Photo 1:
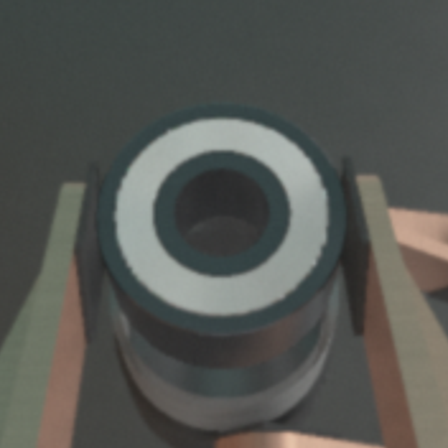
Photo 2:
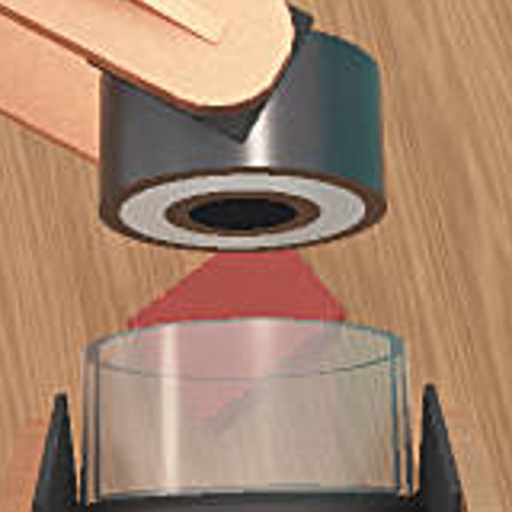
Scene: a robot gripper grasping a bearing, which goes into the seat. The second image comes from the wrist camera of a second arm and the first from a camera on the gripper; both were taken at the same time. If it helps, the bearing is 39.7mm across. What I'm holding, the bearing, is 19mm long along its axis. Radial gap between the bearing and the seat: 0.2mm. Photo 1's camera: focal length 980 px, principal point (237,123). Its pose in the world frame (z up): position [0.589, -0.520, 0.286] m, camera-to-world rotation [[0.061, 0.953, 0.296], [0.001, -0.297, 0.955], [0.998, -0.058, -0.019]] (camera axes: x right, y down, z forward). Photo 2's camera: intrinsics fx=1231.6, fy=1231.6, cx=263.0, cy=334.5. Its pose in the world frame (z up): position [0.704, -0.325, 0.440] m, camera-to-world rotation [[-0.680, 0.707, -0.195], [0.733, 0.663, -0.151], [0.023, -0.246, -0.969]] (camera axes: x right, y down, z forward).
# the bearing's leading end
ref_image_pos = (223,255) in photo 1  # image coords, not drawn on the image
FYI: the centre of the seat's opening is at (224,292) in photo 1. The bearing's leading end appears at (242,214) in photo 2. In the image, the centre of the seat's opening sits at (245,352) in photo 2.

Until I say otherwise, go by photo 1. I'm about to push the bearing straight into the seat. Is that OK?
Yes. It's lined up and straight, so slide it straight in.

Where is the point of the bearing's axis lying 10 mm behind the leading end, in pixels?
(222,234)

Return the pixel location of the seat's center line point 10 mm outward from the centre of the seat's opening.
(223,274)

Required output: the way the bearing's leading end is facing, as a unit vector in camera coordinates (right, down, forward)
[0.00, 0.48, 0.88]

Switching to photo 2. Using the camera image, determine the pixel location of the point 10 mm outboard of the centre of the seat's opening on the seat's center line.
(243,280)

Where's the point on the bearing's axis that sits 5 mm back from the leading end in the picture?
(242,180)

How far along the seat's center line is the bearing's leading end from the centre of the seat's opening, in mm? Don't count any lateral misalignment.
19 mm

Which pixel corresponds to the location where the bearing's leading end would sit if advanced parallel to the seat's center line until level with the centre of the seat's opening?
(245,353)

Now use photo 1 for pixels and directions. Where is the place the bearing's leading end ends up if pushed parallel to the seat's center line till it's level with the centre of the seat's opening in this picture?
(223,292)
